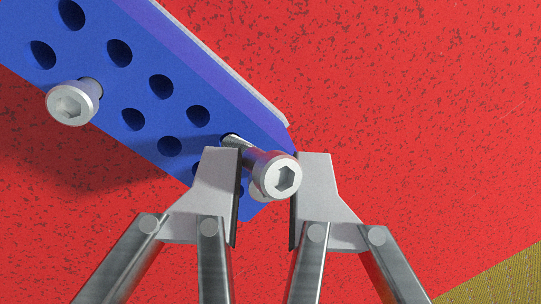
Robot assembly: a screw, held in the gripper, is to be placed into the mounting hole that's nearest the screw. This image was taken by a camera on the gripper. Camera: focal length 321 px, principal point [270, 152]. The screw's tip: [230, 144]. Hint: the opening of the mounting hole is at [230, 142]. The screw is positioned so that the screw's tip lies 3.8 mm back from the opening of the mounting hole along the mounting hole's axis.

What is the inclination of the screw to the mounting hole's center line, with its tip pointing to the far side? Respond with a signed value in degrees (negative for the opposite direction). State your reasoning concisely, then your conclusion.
Tip at [230, 144]
30 mm back along its center line: [265, 166]
If it were straight, that would be at [235, 191]
The difference has a component of 17.6 px to the near side
At about 2.95 px/mm, that's 17.6 / 2.95 = 6.0 mm
Its rear end leans asin(6.0 / 30) = 12° that way, so its tip points to the far side
Answer: 12
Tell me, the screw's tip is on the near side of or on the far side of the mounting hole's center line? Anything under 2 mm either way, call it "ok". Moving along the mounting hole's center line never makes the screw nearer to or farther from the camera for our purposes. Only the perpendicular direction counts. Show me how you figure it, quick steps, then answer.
Tip at [230, 144], mounting hole at [230, 142]
Gap along the axis ≈ 3.8 mm
Pushed straight in, it lands at [230, 140]
Its miss has a component of 2.4 px to the near side
Scale that way ≈ 2.38 px/mm
Offset = 2.4 / 2.38 = 1.0 mm
Answer: ok
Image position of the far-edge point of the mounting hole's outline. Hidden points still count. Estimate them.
[231, 153]
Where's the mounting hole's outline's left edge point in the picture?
[218, 143]
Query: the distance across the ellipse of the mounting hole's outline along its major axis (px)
24 px
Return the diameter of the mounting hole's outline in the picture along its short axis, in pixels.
21 px
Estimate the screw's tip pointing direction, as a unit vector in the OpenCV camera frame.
[-0.43, -0.23, 0.87]
